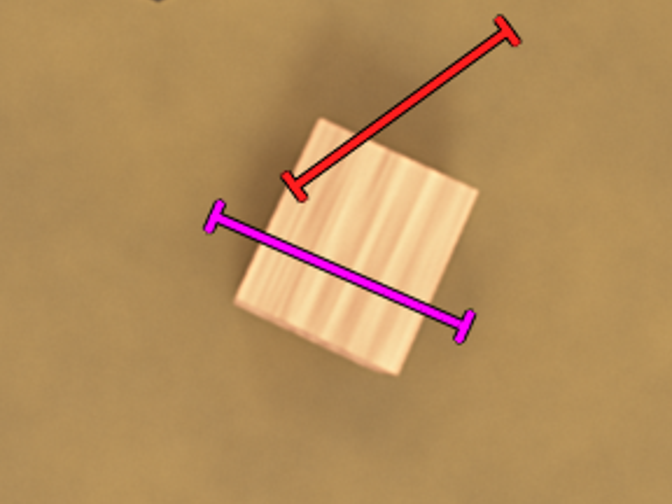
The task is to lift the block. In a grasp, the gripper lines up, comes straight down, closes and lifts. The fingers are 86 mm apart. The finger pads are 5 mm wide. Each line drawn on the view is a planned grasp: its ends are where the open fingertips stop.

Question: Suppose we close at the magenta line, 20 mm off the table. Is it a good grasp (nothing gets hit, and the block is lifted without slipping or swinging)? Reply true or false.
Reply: true
